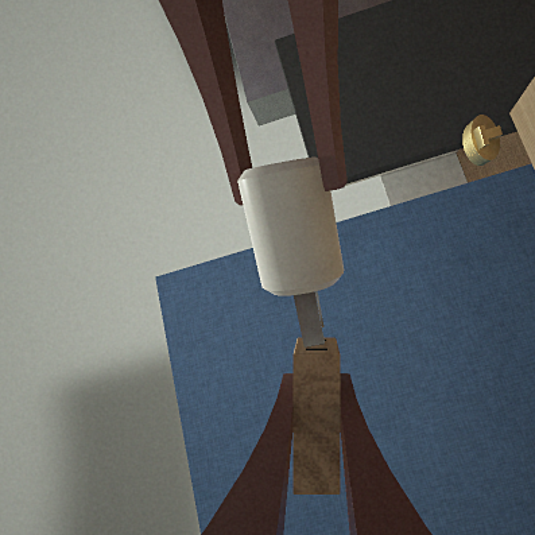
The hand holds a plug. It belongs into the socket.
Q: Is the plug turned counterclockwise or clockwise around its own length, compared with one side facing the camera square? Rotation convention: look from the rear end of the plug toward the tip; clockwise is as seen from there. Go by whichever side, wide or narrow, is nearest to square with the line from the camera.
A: Clockwise
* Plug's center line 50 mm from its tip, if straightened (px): [314, 179]
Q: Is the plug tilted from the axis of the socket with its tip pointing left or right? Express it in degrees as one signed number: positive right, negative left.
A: 10.3
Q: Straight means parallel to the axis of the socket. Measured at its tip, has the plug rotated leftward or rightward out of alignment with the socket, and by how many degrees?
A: Rightward, 10.3°
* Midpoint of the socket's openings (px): [316, 344]
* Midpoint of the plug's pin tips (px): [314, 336]
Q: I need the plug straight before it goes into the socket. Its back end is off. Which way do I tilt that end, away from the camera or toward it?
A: Away from the camera.
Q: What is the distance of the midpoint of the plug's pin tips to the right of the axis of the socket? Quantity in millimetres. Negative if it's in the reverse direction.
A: -0.6
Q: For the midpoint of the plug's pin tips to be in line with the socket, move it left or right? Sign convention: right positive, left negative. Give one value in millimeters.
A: 0.6
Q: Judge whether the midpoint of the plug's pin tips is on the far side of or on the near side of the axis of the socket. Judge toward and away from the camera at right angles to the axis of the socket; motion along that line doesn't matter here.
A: Near side
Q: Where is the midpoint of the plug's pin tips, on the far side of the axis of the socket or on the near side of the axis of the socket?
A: Near side
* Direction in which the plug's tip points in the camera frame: [0.18, 0.95, 0.24]
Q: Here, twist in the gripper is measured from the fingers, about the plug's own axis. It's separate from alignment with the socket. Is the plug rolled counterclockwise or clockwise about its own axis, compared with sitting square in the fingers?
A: Counterclockwise
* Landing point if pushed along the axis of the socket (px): [314, 346]
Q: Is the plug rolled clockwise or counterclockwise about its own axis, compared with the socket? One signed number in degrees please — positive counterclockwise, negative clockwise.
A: -1.3
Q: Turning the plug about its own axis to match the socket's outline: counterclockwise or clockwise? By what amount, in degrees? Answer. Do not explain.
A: Counterclockwise, 1.3 degrees
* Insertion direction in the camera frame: [0.00, 1.00, 0.02]
